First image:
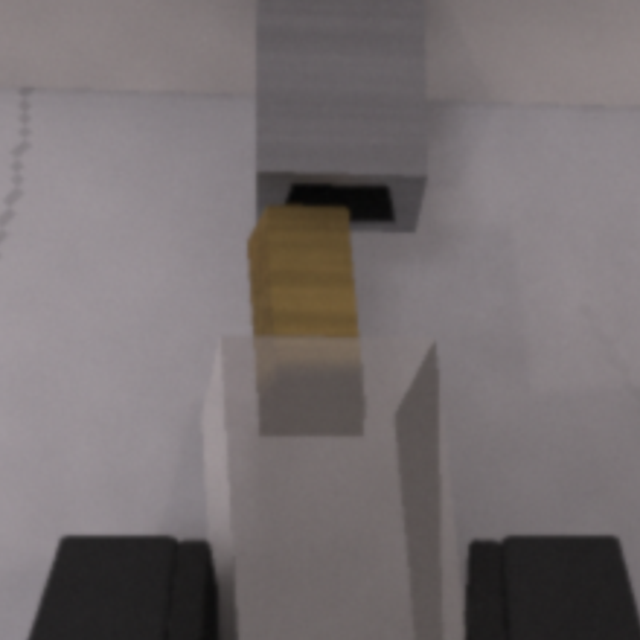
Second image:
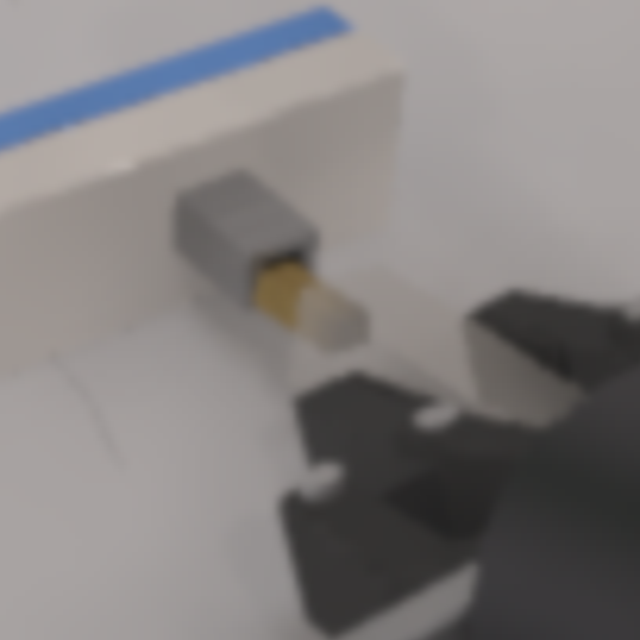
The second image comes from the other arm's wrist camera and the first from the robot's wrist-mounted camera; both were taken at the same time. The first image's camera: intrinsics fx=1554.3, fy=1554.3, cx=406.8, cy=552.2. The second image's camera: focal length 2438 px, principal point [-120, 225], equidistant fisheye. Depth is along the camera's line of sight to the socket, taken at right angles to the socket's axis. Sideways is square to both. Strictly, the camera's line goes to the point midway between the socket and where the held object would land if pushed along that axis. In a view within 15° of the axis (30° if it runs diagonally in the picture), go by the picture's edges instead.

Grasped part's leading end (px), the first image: [301, 222]
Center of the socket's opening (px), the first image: [339, 203]
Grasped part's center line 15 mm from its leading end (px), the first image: [318, 439]
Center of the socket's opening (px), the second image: [283, 270]
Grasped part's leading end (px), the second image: [274, 282]
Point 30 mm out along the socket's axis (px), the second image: [440, 403]
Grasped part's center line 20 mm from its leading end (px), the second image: [387, 356]
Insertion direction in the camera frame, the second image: [-0.49, -0.49, 0.72]
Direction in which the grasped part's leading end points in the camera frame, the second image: [-0.55, -0.41, 0.73]
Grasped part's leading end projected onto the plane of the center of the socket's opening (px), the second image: [267, 276]
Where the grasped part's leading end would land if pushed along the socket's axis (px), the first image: [301, 201]
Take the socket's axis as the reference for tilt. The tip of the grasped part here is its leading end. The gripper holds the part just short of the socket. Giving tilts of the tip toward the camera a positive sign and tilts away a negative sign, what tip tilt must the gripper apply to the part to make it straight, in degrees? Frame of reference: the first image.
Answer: +4°
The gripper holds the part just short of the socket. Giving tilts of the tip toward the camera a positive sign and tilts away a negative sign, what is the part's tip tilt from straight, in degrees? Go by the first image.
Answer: -4°
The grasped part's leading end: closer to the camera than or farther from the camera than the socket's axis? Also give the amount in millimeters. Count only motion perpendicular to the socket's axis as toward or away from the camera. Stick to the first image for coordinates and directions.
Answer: 0 mm
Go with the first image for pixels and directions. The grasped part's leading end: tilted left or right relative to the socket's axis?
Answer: Left
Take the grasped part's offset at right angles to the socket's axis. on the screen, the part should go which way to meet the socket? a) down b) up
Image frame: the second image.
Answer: b
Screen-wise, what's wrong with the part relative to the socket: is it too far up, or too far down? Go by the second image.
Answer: It's too far down on the screen.
